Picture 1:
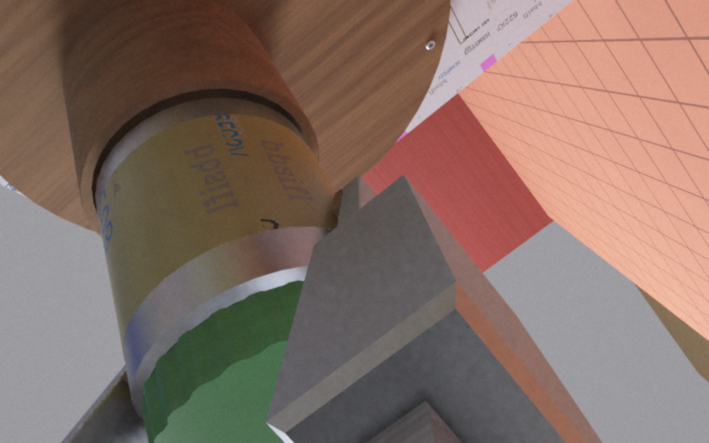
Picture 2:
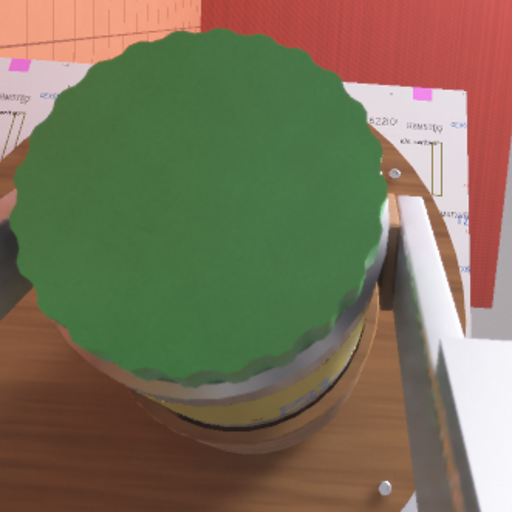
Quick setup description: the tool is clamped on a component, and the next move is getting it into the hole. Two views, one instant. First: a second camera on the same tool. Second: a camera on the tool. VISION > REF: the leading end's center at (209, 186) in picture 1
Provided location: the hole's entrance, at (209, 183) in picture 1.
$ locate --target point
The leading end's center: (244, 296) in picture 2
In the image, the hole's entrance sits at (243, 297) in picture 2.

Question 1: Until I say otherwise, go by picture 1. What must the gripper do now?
It's lined up and straight, so guide it straight in.

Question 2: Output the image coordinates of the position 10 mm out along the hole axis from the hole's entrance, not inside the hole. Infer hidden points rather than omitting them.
(217, 205)

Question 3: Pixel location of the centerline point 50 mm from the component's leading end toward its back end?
(259, 314)

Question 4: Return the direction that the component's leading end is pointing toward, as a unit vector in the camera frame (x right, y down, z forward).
[-0.40, -0.67, 0.63]

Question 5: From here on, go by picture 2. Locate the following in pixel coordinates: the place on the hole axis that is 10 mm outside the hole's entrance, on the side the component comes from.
(239, 287)

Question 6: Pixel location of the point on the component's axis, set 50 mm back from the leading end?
(222, 236)

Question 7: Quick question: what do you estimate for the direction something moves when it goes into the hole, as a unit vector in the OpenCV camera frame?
[-0.04, 0.44, 0.89]

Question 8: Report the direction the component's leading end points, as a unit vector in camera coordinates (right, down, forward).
[-0.04, 0.44, 0.90]

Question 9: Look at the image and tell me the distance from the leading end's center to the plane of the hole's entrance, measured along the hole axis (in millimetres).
0.8 mm

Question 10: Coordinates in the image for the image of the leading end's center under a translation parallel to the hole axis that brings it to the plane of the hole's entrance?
(244, 296)

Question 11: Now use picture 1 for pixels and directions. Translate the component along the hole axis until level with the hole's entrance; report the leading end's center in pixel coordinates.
(208, 184)

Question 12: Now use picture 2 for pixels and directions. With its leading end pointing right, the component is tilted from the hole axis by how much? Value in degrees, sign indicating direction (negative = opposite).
0.1

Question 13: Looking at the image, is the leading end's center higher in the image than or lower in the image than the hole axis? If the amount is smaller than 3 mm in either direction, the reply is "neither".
neither
